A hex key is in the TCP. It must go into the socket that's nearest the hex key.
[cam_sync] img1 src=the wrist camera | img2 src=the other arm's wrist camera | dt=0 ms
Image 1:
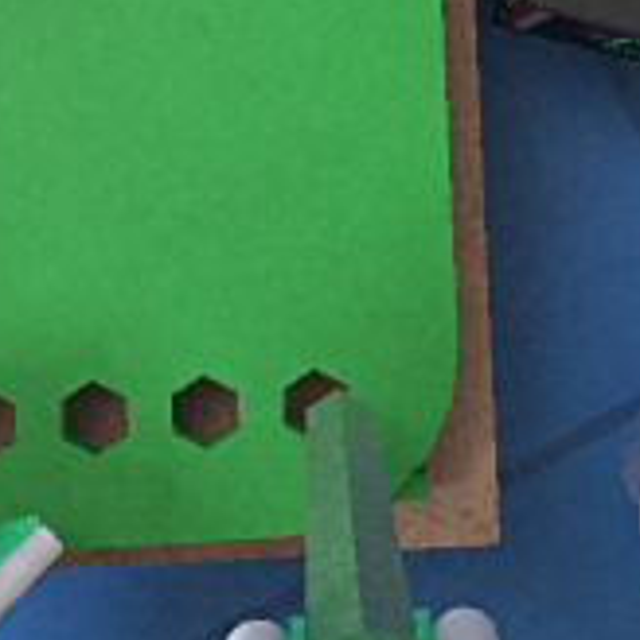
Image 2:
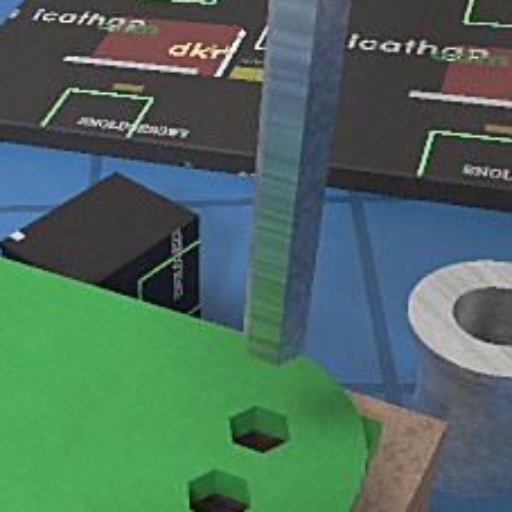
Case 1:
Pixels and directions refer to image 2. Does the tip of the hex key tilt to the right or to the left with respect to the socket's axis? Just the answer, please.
left
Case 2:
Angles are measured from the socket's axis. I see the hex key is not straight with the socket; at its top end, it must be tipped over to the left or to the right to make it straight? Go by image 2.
It must be tipped to the left.
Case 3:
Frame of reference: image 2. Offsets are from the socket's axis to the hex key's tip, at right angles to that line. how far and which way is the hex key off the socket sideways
1.0 mm right
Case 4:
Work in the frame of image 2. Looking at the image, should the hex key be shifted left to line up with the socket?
Yes
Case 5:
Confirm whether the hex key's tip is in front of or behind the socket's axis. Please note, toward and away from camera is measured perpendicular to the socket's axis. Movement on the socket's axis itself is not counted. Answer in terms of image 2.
behind
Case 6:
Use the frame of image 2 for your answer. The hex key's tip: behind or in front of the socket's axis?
behind
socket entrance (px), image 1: [316, 405]
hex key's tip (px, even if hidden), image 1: [340, 425]
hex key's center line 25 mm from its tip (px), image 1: [346, 486]
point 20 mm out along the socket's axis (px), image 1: [317, 439]
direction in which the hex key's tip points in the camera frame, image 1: [-0.05, -0.09, 0.99]
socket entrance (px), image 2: [259, 429]
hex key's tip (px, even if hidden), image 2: [272, 346]
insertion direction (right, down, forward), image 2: [0.13, 0.73, 0.67]
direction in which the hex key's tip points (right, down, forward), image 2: [0.10, 0.72, 0.69]
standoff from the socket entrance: 0.0120 m
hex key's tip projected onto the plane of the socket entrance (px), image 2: [268, 417]
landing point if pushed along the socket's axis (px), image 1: [338, 405]
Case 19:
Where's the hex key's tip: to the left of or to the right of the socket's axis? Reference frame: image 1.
right
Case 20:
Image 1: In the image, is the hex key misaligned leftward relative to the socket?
No
